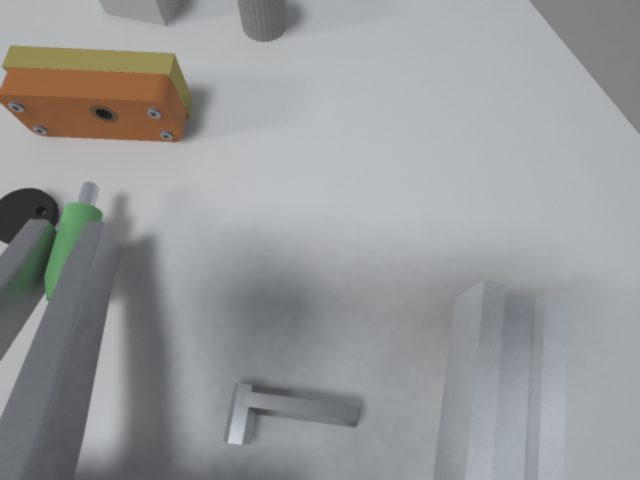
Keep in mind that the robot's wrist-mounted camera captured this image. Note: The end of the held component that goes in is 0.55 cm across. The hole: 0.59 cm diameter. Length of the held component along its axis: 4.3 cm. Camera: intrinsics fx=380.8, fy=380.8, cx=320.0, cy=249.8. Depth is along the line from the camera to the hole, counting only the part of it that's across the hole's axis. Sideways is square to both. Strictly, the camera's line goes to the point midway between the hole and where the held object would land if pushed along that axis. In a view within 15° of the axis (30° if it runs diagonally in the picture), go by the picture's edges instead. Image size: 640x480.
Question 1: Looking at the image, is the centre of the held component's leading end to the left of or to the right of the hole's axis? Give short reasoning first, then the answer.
Tip at [91, 184], hole at [104, 114]
Gap along the axis ≈ 28.9 mm
Pushed straight in, it lands at [109, 119]
Its miss has a component of 6.2 px right
Scale that way ≈ 3.1 px/mm
Offset = 6.2 / 3.1 = 2.0 mm
Answer: right
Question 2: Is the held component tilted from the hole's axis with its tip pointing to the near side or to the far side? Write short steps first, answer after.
If it were straight, the held component would be seen about 66° from end-on
It's seen about 60° from end-on
Its tail end leans 66 - 60 = 6° to the near side, so its tip points to the far side
Answer: far side
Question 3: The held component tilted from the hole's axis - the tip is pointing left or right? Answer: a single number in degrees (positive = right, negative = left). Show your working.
Tip at [91, 184]
20 mm back along its center line: [78, 234]
If it were straight, that would be at [77, 236]
The difference has a component of 0.4 px right
At about 3.47 px/mm, that's 0.4 / 3.47 = 0.1 mm
Its tail end leans asin(0.1 / 20) = 0° that way
Answer: 0
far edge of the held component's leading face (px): [90, 187]
